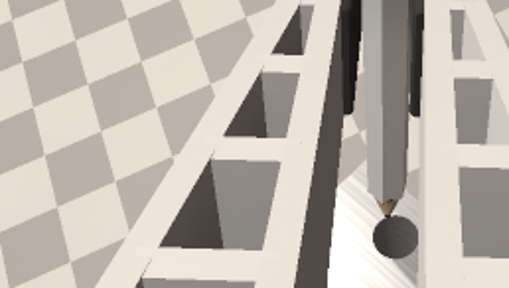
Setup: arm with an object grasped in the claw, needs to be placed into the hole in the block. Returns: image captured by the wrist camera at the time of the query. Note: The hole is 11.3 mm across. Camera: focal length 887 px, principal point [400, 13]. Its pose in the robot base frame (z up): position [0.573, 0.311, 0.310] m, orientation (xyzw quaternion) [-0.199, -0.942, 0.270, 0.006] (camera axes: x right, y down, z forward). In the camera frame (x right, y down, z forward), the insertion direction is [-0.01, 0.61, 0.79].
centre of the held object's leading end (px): [387, 216]
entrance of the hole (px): [395, 236]
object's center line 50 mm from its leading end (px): [387, 102]
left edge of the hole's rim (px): [372, 236]
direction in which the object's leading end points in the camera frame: [-0.01, 0.63, 0.78]
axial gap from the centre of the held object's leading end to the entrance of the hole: 6 mm
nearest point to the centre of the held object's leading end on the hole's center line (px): [395, 225]
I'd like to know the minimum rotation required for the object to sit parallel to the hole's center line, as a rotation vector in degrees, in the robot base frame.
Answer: [-1, 0, 0]
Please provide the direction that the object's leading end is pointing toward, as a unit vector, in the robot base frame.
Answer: [0.15, 0.09, -0.98]
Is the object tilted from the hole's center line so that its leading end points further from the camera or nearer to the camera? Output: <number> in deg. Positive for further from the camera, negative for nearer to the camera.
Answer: -1
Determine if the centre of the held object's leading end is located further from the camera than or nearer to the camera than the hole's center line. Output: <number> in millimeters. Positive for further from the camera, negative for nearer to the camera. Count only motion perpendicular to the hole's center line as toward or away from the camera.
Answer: 2
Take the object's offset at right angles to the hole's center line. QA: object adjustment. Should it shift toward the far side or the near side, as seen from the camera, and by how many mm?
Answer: Near side, 2 mm
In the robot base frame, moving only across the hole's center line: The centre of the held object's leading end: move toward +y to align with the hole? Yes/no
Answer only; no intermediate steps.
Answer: yes
